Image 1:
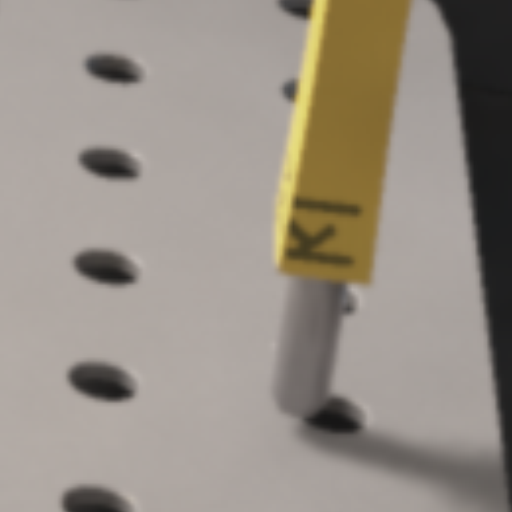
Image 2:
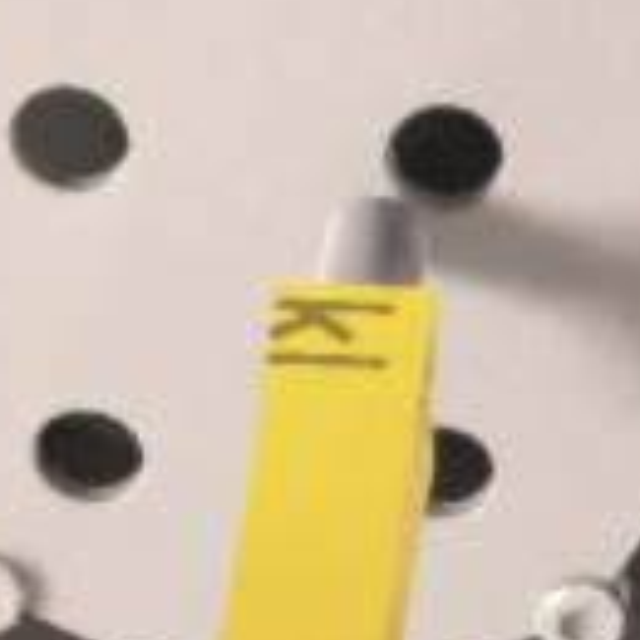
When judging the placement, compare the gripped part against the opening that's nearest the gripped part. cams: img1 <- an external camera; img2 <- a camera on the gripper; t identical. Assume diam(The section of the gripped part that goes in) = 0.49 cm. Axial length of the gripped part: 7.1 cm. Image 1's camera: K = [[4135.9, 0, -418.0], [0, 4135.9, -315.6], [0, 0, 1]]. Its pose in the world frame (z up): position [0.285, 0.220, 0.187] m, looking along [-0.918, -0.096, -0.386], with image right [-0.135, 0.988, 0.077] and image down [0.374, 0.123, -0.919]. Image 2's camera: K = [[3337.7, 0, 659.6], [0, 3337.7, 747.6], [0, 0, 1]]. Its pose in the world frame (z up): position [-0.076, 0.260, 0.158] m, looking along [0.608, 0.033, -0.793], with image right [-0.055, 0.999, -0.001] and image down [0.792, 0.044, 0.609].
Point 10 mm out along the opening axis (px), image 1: (352, 302)

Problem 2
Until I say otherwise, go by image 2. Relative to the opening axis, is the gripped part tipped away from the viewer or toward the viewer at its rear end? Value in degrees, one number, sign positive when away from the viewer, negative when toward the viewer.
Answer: -0.4
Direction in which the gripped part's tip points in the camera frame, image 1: [-0.07, 0.92, 0.38]
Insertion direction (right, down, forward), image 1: [-0.08, 0.92, 0.39]
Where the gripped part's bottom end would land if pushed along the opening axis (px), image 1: (293, 425)
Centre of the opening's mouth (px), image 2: (446, 160)
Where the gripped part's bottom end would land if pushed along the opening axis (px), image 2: (380, 208)
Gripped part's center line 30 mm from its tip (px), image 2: (325, 578)
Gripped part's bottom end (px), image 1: (296, 406)

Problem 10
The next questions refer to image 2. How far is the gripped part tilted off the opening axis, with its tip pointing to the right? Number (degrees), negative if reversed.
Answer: +0.3

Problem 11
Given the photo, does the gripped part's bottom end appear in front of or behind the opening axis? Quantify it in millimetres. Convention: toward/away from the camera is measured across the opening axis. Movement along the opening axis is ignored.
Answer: Behind, 3.1 mm
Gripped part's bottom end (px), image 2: (377, 226)
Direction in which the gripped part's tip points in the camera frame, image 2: [0.00, -0.60, 0.80]
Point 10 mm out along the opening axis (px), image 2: (435, 263)
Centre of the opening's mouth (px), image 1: (333, 412)

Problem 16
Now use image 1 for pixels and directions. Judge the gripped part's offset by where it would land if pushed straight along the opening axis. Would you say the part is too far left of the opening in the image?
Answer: Yes

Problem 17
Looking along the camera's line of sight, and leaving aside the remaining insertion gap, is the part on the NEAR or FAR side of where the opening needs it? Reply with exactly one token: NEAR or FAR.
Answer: NEAR

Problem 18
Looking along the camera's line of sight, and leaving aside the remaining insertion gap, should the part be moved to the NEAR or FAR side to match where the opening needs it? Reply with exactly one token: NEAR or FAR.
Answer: FAR
